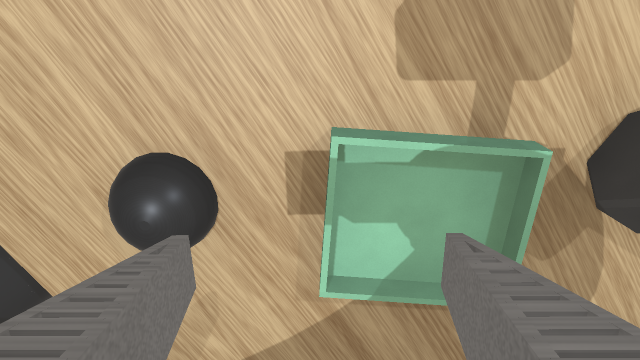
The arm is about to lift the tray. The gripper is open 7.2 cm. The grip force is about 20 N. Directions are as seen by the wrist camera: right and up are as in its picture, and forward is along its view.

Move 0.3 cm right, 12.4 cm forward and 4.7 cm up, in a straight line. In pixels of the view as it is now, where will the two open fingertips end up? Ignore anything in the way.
[262, 140] and [384, 138]

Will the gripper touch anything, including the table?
Yes.

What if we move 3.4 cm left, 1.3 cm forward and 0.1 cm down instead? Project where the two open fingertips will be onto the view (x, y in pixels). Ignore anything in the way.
[99, 257] and [323, 256]

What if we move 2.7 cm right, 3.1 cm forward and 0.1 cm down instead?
[291, 248] and [490, 246]

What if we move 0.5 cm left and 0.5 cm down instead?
[175, 277] and [426, 276]
